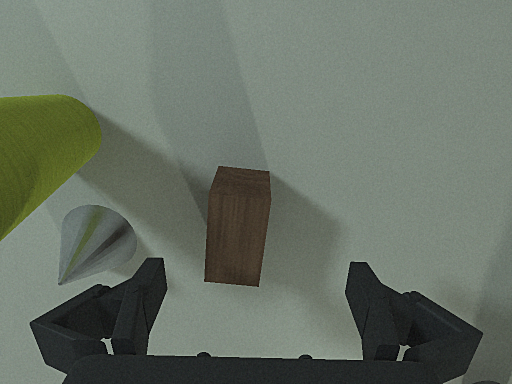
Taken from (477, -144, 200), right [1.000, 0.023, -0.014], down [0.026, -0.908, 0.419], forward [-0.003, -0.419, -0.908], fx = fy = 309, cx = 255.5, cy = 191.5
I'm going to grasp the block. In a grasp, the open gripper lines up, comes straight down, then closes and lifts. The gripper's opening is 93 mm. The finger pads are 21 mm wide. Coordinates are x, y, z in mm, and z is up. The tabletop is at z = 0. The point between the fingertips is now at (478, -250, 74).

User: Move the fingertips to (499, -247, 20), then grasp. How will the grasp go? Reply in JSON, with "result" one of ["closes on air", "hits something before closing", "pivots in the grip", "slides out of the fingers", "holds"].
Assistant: {"result": "hits something before closing"}
